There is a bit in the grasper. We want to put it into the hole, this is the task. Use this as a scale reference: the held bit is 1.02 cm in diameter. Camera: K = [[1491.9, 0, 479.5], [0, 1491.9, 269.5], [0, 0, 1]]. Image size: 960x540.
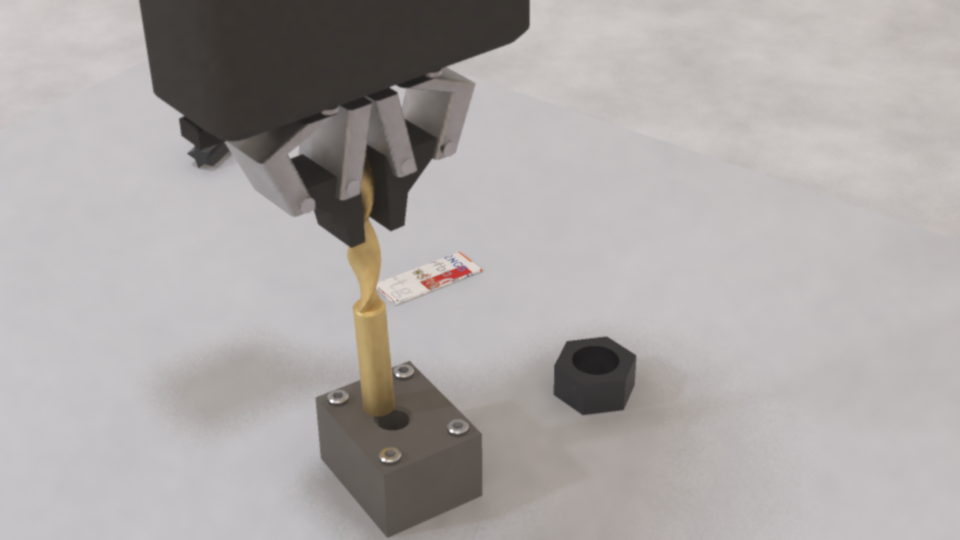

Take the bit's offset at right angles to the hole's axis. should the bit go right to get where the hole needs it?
yes

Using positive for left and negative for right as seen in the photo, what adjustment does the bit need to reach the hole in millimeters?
-4.3 mm

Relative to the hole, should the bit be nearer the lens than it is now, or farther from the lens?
Nearer

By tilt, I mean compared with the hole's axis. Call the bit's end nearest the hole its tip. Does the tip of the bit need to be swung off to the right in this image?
No.
